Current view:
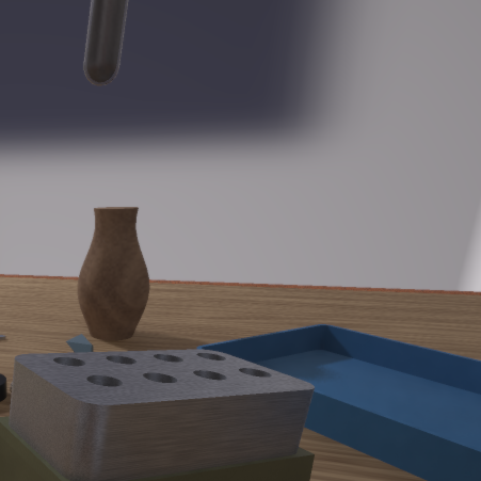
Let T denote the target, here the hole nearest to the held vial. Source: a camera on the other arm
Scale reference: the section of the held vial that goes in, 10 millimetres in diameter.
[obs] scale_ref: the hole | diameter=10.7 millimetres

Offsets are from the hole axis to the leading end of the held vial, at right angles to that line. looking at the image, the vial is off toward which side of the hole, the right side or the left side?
the left side
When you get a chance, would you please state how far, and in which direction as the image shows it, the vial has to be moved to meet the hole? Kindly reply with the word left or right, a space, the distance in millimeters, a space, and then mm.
right 1.3 mm
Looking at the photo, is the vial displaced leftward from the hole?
Yes
